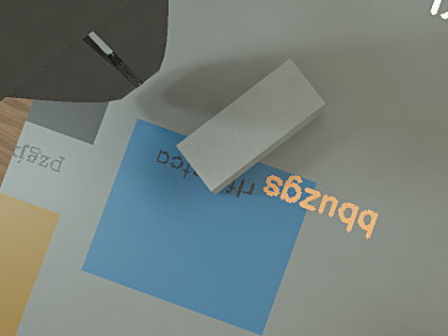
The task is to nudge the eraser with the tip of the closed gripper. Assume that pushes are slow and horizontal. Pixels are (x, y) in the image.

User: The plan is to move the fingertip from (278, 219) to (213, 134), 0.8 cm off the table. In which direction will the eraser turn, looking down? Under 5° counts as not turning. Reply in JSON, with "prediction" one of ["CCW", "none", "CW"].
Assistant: {"prediction": "CW"}
